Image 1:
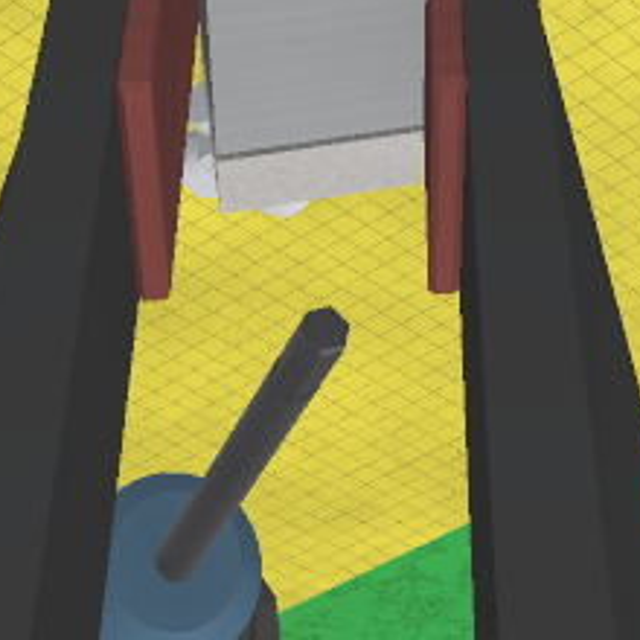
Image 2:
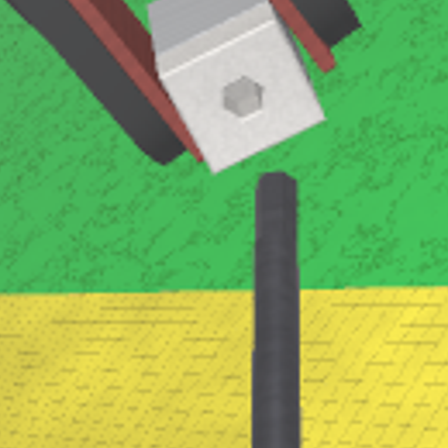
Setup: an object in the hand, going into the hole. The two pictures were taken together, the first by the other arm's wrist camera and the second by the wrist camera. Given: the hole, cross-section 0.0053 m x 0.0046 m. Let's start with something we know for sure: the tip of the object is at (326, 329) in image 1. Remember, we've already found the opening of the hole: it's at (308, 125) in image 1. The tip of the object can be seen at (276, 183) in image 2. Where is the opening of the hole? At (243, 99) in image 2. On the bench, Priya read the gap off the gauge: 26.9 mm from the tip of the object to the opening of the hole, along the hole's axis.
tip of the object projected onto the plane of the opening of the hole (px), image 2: (249, 91)

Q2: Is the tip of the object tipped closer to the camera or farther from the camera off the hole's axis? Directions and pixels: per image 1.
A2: closer

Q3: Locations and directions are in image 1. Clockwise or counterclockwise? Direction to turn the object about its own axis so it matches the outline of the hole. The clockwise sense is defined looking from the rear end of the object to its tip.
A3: counterclockwise
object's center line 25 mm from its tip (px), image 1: (259, 432)

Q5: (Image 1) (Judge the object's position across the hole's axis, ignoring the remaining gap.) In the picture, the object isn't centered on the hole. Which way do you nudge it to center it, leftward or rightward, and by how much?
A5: Leftward, 1.2 mm

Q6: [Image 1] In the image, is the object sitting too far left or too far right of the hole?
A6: Right

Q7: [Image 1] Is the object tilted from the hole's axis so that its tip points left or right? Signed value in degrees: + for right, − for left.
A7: 15
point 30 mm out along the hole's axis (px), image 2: (272, 204)
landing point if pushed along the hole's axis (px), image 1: (323, 129)
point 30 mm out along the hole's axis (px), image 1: (313, 346)
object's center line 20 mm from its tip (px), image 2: (276, 319)

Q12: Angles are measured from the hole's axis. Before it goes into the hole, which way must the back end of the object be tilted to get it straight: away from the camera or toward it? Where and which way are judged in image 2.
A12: The back end must be tilted 16° toward the camera.
